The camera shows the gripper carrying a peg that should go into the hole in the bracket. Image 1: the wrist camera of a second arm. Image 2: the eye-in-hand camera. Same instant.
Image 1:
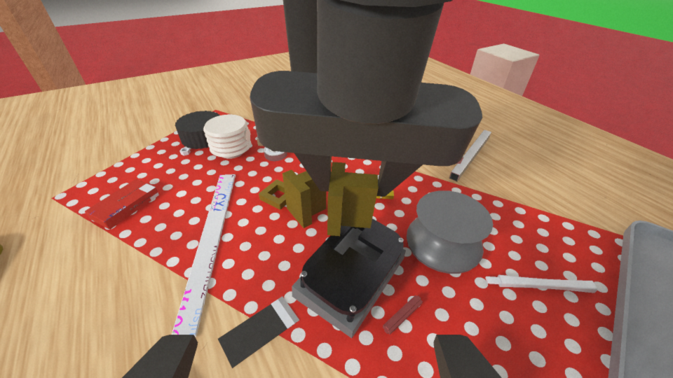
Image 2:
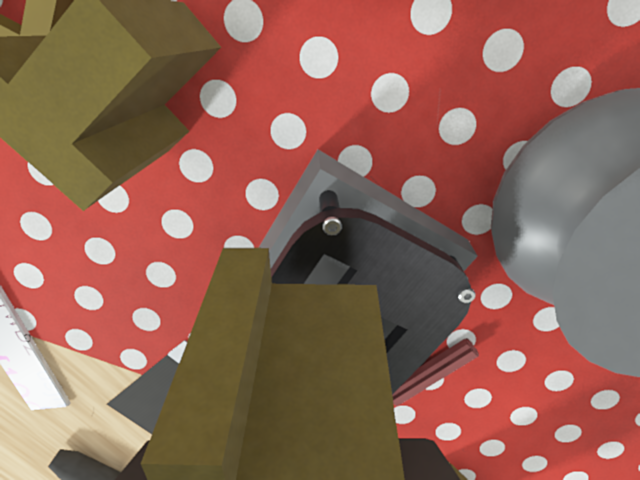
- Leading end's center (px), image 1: x=349, y=219
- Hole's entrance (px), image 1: x=361, y=245
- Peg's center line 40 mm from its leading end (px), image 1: x=353, y=184
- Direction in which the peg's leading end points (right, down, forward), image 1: [-0.03, 0.67, 0.74]
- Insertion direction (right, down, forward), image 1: [-0.10, 0.71, 0.70]
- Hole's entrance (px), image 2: x=344, y=324
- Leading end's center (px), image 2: x=302, y=306
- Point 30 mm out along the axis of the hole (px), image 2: x=358, y=421
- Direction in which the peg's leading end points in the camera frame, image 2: [0.02, -0.55, 0.84]
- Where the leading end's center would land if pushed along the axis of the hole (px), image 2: x=302, y=278
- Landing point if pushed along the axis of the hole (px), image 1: x=348, y=228
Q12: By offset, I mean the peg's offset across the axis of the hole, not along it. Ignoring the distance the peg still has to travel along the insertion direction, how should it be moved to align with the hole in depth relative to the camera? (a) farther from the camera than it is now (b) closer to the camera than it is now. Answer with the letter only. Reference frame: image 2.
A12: a
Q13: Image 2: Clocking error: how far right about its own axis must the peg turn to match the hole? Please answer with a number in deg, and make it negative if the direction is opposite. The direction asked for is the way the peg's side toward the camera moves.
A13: +31
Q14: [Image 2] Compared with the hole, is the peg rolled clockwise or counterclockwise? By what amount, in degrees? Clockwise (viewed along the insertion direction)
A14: Counterclockwise, 31°
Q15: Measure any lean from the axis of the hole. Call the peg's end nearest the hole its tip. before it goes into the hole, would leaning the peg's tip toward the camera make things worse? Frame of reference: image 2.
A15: yes
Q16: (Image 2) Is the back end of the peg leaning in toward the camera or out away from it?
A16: away
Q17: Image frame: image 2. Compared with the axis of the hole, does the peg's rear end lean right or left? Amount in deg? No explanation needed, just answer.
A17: Left, 4°
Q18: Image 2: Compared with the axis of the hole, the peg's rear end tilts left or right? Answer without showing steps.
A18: Left
